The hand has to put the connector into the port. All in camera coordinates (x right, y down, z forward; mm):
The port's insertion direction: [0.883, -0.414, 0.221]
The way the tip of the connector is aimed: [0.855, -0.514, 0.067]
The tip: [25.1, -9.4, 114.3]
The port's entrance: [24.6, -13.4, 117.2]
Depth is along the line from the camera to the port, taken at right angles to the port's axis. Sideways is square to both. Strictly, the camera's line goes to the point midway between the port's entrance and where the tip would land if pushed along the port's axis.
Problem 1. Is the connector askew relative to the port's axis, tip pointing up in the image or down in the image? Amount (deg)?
Up, 6 degrees
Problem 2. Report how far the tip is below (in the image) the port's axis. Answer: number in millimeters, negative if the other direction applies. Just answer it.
3.8
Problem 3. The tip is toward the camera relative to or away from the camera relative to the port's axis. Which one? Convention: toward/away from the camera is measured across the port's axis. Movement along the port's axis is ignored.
Toward
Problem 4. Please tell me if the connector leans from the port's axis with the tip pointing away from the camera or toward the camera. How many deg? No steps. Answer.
Toward, 9 degrees
